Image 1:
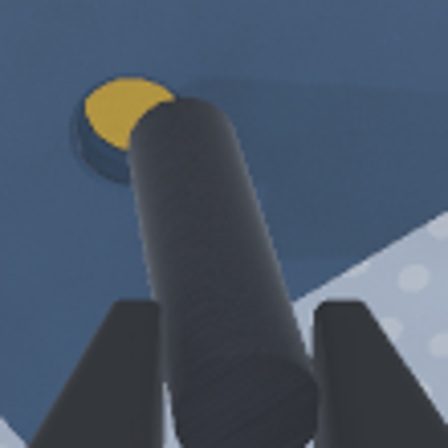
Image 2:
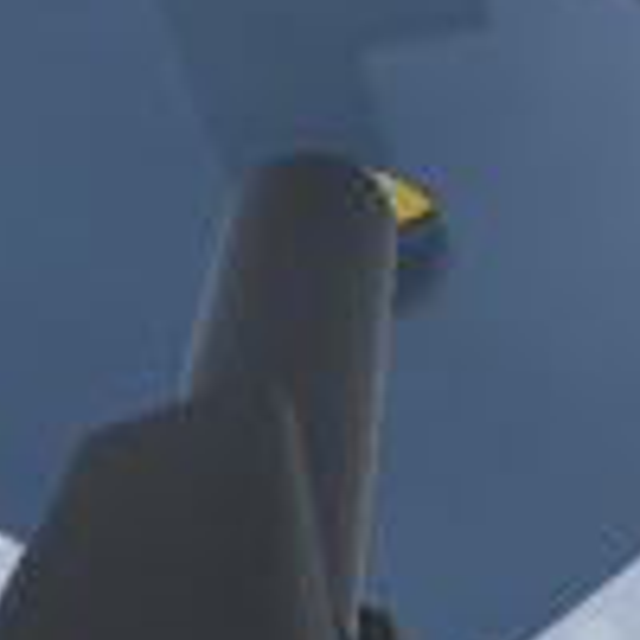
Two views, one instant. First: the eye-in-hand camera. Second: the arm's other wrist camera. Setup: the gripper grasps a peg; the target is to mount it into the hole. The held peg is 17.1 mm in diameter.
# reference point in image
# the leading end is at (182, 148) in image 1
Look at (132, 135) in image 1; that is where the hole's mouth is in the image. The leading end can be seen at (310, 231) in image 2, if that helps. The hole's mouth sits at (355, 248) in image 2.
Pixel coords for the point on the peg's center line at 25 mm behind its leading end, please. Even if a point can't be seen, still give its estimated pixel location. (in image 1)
(202, 228)
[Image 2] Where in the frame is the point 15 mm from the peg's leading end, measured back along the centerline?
(297, 305)
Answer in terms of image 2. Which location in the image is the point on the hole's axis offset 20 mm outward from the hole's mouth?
(328, 371)
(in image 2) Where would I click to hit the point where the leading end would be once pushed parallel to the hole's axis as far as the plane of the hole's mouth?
(321, 187)
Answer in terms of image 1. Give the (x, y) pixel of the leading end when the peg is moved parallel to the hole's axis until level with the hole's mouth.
(183, 131)
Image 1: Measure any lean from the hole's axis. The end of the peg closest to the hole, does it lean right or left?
It leans left.
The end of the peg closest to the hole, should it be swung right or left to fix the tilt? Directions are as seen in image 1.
It should be swung right.
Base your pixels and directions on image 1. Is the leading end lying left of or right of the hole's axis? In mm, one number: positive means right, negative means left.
8
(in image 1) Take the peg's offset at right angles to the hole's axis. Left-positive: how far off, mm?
-8 mm
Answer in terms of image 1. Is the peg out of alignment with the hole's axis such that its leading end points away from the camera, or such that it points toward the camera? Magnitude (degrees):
Toward, 5.7°
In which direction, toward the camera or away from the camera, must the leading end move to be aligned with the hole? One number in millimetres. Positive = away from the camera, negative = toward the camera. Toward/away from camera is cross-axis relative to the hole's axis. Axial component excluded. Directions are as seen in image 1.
2
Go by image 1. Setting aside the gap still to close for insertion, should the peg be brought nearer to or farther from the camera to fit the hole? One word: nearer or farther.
farther
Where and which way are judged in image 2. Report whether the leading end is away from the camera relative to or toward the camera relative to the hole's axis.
Toward
